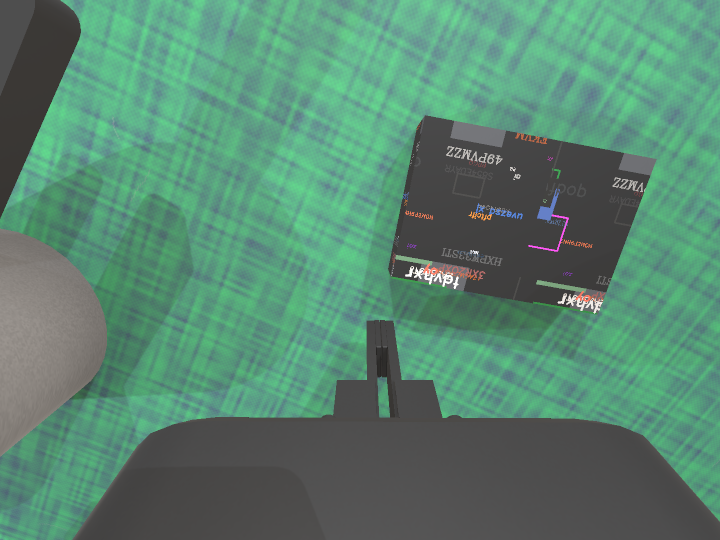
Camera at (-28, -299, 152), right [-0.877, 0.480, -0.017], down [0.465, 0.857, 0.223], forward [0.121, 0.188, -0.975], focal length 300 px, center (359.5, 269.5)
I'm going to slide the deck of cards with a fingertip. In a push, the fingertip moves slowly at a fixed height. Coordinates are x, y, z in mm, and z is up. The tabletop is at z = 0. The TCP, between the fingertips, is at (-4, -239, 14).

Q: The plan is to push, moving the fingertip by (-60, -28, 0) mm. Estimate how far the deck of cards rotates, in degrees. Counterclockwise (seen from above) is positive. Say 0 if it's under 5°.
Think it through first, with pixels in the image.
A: The push goes from (379, 334) to (466, 226).
In the image, it goes mostly up.
The center of mass is at (506, 220). Projected to the push's height, it's at (511, 220).
The push's line passes left of the center of mass.
Pushing up, left of the center of mass, turns it clockwise.
Answer: -23
